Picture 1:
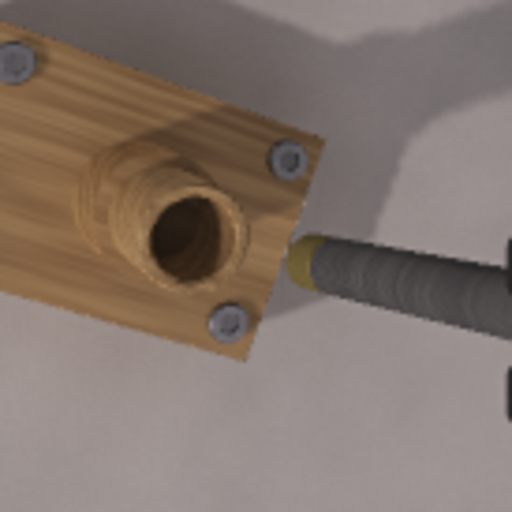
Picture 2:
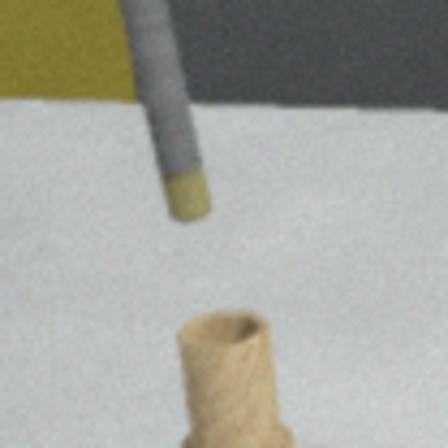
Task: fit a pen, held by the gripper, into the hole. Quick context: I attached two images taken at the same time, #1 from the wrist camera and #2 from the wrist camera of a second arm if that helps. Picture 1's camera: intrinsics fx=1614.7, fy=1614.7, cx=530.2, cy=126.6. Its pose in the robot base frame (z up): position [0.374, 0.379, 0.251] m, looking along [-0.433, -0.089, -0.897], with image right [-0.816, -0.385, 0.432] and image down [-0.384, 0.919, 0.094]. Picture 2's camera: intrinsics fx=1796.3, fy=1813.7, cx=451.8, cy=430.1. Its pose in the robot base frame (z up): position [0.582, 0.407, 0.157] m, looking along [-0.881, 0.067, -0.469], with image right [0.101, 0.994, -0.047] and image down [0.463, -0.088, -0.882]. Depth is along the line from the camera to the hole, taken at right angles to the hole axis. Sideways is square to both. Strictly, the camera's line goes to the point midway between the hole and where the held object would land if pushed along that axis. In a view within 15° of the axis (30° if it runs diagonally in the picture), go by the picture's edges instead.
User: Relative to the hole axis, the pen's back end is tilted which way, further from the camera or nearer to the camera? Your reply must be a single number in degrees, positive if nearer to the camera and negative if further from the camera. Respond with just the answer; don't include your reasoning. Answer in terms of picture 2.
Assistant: -4

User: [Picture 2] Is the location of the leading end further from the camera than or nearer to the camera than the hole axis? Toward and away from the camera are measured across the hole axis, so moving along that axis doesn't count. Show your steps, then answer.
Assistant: Picture 2: leading end at [192, 217], hole at [223, 328]
Picture 1: leading end at [309, 260], hole at [194, 239]
Let g be the gap along the axis, d the offset away from picture 2's camera, and s the offset to the right in picture 2
s ≈ -3.0 mm
In picture 2 it looks 18.6 mm out along the axis: 0.91 g + 0.41 d = 18.6
In picture 1 it looks 13.9 mm out along the axis: 0.29 g + 0.93 d + 0.24 s = 13.9
Solving: g = 15.5 mm, d = 10.9 mm
Answer: further

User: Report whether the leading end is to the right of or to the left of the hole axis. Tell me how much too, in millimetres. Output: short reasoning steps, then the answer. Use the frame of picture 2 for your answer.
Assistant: Leading end at [192, 217], hole at [223, 328]
Gap along the axis ≈ 15.5 mm
Pushed straight in, it lands at [202, 303]
Its miss has a component of 17.8 px to the left
Scale that way ≈ 6.03 px/mm
Offset = 17.8 / 6.03 = 3.0 mm
Answer: left, 3.0 mm
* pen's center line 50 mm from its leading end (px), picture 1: [504, 302]
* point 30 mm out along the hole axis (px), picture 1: [256, 278]
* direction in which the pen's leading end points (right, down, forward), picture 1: [-0.53, -0.02, 0.85]
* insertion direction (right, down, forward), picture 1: [-0.43, -0.09, 0.90]
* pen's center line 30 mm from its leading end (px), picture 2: [150, 37]
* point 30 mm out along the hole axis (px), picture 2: [203, 152]
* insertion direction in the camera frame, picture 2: [0.05, 0.88, 0.47]
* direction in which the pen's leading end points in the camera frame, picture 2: [0.16, 0.90, 0.41]
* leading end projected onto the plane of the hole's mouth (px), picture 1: [274, 242]

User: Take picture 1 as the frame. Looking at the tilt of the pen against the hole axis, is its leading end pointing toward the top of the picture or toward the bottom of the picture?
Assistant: down

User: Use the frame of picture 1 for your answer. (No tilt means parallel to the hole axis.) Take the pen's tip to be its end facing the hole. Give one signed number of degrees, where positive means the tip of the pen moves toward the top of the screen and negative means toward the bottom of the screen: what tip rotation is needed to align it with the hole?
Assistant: 7
